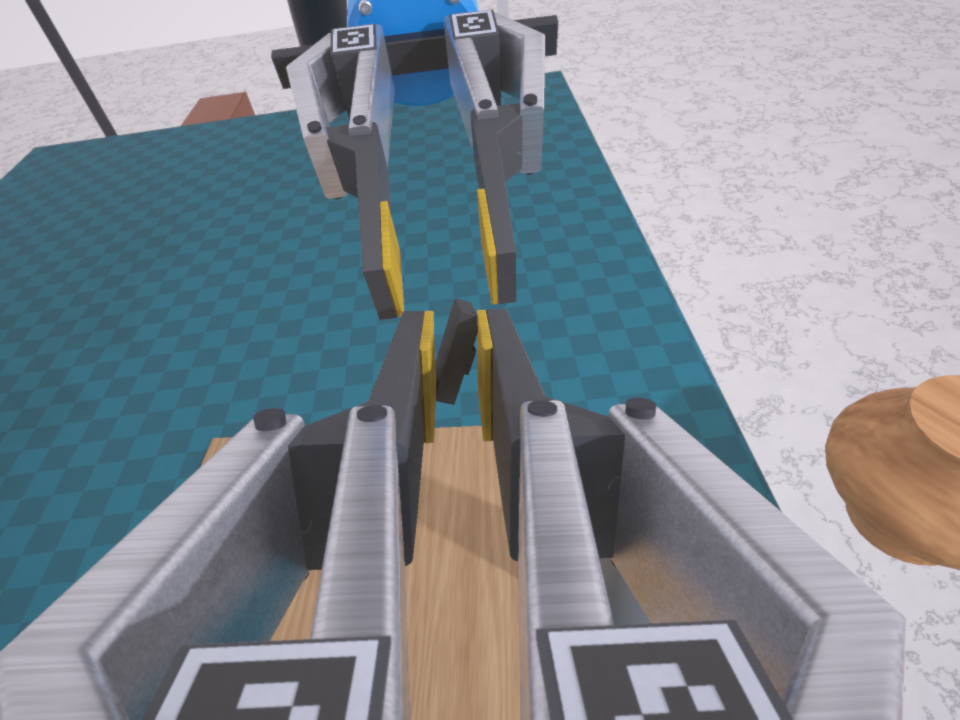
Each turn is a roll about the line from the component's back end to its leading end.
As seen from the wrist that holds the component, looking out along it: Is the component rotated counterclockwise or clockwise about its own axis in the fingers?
clockwise

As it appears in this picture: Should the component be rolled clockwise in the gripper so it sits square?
no

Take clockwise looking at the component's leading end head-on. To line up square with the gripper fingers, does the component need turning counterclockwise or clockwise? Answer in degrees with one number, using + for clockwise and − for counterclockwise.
+18
